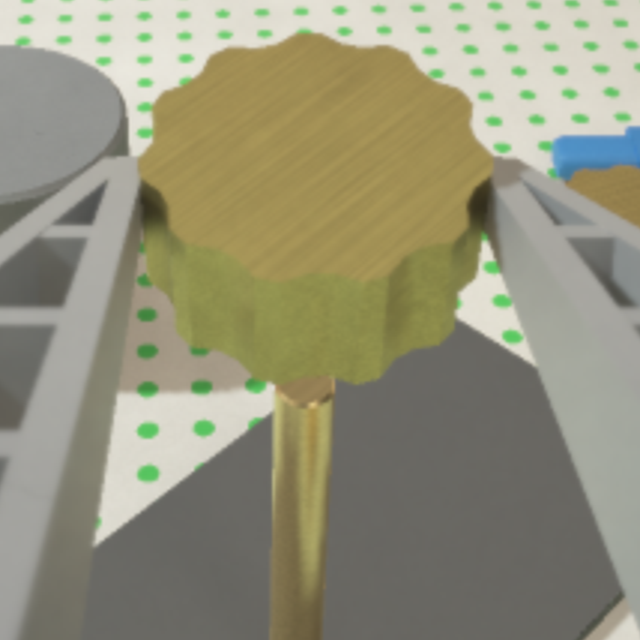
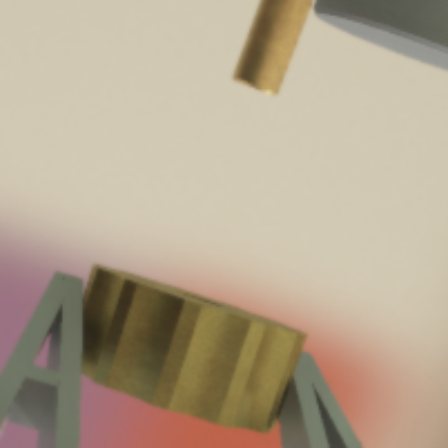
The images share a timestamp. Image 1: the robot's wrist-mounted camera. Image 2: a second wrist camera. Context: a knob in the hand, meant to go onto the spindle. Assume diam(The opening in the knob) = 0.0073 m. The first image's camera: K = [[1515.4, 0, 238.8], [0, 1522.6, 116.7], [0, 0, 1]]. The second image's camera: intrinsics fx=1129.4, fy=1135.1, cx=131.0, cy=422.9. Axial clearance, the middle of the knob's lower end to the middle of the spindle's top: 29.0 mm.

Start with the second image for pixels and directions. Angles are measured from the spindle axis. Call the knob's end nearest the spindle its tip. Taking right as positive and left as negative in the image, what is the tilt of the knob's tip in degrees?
-3°

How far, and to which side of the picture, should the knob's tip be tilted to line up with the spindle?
3° to the right

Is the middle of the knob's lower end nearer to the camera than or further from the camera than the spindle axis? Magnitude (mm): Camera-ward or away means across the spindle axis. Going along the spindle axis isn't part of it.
nearer, 11 mm

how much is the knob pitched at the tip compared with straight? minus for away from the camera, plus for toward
-8°
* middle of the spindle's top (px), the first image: (305, 382)
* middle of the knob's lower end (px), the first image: (311, 252)
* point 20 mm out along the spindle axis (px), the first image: (309, 248)
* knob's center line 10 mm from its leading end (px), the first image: (313, 180)
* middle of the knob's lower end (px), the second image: (199, 298)
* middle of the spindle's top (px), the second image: (254, 88)
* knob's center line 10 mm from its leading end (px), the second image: (177, 366)
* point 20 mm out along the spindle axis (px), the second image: (204, 222)
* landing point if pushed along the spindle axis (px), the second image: (276, 96)
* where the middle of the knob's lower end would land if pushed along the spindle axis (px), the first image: (303, 456)

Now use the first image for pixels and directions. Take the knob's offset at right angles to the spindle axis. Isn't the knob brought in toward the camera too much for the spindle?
Yes
